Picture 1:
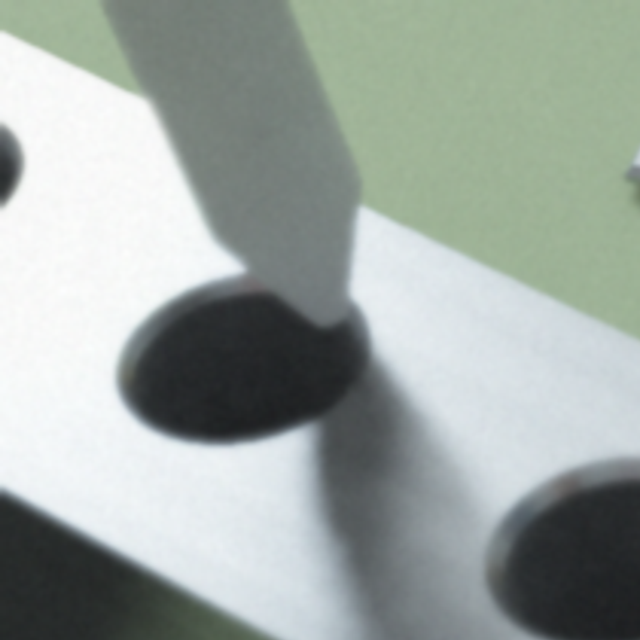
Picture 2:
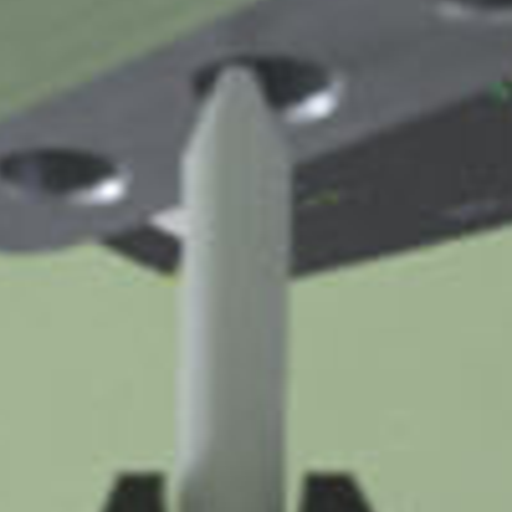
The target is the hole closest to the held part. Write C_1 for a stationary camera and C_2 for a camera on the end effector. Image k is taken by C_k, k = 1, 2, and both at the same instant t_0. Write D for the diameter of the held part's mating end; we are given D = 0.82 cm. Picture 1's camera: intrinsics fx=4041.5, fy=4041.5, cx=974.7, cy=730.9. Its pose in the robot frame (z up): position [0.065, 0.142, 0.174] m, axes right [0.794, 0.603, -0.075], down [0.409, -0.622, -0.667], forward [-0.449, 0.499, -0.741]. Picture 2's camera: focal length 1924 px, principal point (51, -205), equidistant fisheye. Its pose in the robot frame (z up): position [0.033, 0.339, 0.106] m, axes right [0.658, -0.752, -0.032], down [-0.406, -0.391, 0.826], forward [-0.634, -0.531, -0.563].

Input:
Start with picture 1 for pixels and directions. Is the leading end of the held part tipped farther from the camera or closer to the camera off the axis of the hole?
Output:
closer

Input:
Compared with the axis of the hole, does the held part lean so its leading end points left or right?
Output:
right

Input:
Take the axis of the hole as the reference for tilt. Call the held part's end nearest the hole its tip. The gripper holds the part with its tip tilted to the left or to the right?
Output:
The tip is tilted to the right.

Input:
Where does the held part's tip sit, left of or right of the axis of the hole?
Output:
right

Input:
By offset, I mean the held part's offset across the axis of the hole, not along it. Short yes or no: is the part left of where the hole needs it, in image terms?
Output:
No

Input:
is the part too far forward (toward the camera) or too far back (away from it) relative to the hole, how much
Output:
too far back, 1.3 mm

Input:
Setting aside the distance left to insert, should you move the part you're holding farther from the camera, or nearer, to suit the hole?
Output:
Nearer
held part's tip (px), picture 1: (330, 312)
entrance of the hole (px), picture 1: (242, 356)
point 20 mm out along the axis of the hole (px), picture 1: (153, 42)
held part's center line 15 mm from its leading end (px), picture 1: (230, 84)
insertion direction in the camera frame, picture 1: [0.07, 0.67, 0.74]
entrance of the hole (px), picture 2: (262, 91)
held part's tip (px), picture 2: (237, 70)
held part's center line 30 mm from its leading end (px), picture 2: (232, 445)
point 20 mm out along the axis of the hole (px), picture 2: (266, 323)
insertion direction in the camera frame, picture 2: [0.03, -0.83, 0.56]
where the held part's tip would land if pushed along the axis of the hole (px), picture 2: (237, 66)
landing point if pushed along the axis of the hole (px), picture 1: (331, 316)
